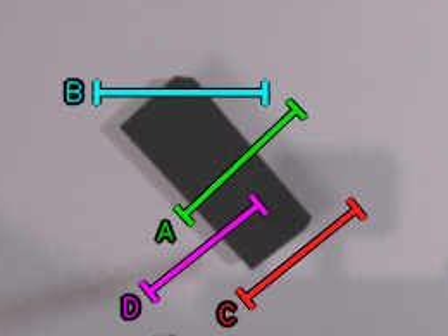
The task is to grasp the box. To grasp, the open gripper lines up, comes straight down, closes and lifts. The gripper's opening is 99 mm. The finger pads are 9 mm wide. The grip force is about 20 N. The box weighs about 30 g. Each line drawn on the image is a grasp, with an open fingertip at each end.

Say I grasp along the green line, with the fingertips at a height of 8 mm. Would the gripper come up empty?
No
